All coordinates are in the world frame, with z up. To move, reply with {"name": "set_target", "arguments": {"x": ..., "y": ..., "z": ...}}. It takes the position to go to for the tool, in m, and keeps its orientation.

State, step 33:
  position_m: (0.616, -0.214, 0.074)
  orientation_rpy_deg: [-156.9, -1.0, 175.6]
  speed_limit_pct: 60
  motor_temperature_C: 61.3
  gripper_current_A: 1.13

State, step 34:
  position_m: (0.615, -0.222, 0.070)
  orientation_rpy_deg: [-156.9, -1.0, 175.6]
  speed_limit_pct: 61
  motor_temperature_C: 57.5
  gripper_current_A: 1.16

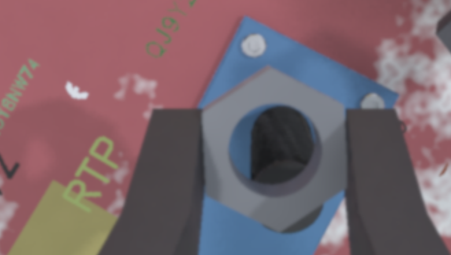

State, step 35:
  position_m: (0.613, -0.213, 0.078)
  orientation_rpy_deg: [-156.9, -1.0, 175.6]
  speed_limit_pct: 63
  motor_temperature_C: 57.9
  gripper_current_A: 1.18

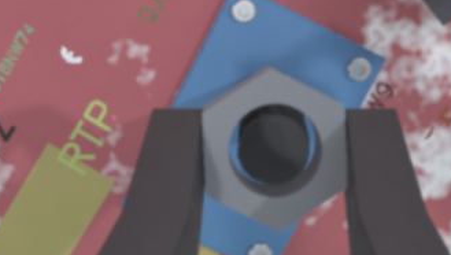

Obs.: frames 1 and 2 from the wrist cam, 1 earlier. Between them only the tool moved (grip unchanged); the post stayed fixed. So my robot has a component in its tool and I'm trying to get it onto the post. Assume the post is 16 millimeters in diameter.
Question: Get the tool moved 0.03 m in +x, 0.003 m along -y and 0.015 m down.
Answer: {"name": "set_target", "arguments": {"x": 0.643, "y": -0.216, "z": 0.063}}
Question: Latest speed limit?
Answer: 63%
